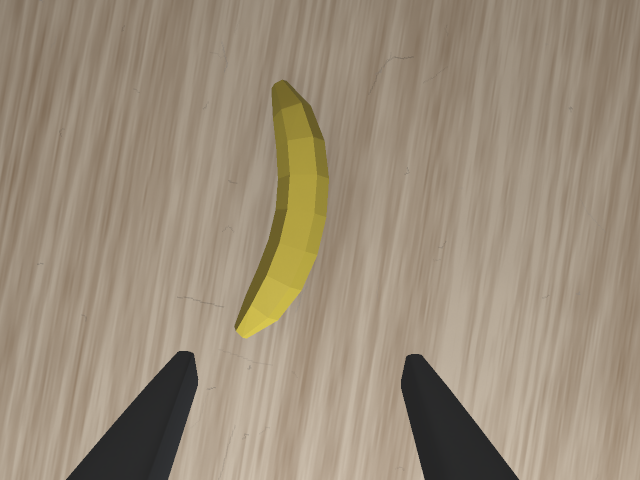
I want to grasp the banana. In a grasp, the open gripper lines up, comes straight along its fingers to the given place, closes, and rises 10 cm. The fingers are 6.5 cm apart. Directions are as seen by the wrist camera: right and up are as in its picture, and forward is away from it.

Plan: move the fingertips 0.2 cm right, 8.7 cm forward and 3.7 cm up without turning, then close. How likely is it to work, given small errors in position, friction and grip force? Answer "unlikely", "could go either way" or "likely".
likely
